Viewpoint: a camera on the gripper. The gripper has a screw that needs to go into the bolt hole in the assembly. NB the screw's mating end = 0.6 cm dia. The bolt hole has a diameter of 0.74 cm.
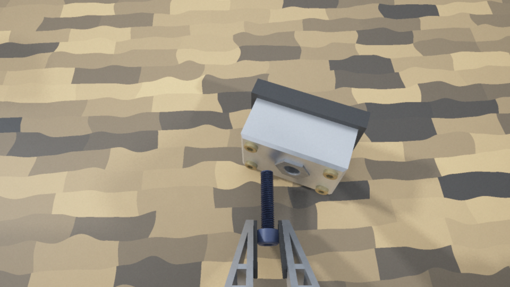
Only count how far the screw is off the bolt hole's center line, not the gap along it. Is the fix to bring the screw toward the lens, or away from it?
Toward the lens, 5.5 mm.

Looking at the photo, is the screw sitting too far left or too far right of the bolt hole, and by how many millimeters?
Too far left, 10.3 mm

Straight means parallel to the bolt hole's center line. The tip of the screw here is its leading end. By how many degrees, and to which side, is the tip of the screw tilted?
21° to the left

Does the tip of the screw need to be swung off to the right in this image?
Yes.
